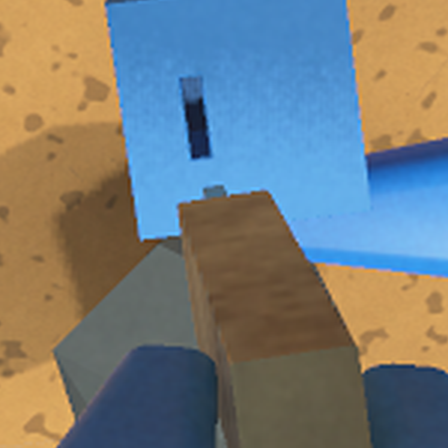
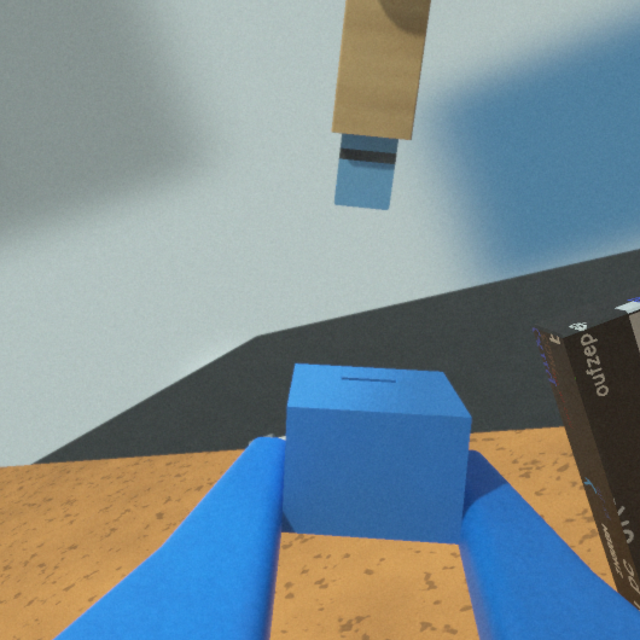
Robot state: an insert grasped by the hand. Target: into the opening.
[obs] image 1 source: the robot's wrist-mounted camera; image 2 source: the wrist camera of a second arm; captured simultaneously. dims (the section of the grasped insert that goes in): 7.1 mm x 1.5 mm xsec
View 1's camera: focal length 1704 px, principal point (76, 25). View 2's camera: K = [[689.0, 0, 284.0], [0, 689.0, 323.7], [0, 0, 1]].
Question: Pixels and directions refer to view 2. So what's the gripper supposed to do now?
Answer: Tilt the insert's rear end 4° to the left and 4° further from the camera, pivoting on its leading end. Move the insert 2.5 mm to the right and 1.0 mm further from the camera. Then guide it straight in.
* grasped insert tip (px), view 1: (218, 231)
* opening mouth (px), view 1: (195, 117)
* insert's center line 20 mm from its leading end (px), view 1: (252, 314)
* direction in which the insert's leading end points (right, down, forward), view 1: [-0.02, -0.14, 0.99]
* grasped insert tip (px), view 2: (361, 207)
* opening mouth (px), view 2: (369, 379)
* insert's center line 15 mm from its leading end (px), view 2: (376, 84)
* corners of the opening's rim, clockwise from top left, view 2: (342, 375), (395, 378), (396, 382), (342, 379)
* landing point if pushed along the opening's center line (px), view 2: (350, 379)
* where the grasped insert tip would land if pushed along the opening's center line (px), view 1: (209, 144)
